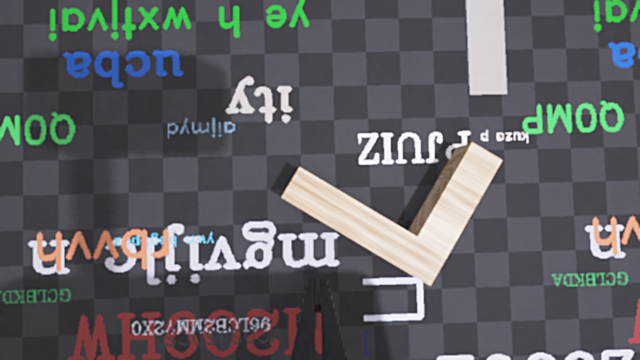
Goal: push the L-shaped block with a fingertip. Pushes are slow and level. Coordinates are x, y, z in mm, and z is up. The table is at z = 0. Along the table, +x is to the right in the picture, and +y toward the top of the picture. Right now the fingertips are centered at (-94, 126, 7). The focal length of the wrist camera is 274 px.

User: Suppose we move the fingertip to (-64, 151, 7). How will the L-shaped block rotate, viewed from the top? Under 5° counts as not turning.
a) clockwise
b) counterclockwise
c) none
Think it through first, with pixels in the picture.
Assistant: The push goes from (317, 280) to (380, 228).
In the picture, it goes mostly right.
The center of mass is at (397, 213).
The push's line passes through the center of mass.
Pushing right, through the center of mass, slides it with almost no turn.
Answer: c

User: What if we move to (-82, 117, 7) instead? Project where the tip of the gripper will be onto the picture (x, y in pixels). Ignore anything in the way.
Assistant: (344, 300)
